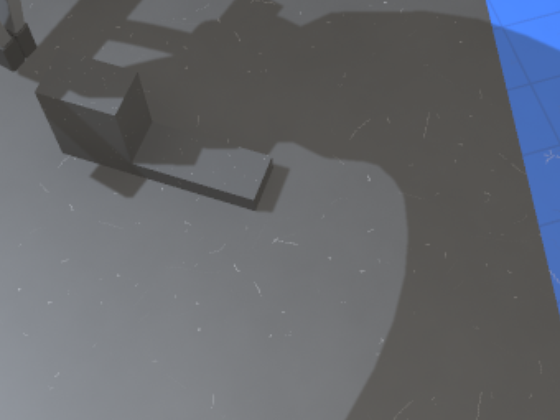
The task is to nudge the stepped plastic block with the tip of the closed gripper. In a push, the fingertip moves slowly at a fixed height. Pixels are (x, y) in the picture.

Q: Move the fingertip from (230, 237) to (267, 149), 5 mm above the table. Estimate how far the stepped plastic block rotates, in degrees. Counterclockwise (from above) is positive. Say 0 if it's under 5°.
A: 30
